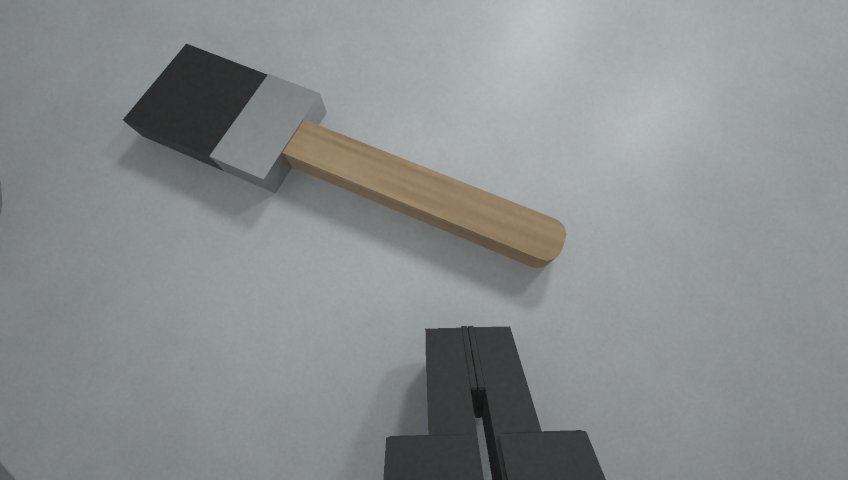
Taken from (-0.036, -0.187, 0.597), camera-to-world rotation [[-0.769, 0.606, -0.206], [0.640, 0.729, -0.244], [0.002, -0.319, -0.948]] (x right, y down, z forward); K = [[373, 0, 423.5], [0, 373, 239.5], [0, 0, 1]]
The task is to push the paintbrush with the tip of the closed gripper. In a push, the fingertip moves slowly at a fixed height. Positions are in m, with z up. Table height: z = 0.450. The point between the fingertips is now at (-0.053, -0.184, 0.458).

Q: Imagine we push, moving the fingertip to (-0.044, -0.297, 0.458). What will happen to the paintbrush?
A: It slides along with almost no turn.
